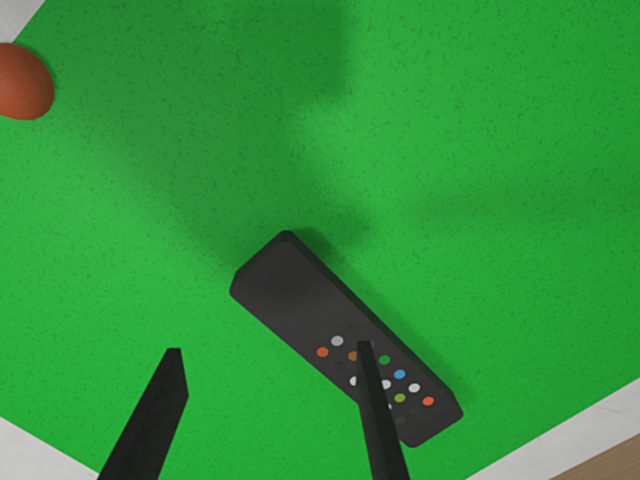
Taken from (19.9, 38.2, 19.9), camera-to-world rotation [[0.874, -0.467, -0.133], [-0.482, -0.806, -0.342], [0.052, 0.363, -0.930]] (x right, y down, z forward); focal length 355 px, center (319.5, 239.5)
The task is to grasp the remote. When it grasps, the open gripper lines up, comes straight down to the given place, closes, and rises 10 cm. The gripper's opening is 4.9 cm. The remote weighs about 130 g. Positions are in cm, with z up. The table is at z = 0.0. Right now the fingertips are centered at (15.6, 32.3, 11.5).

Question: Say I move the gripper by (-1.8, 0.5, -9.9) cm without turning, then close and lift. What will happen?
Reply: A finger hits the remote on the way in.

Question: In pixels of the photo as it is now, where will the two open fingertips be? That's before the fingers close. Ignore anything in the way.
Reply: (207, 251) and (296, 249)

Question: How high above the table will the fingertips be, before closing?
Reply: 1.6 cm

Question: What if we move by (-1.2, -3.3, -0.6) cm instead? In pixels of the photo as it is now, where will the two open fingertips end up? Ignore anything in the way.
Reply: (222, 440) and (365, 433)

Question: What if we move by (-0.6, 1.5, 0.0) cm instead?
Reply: (134, 343) and (311, 337)
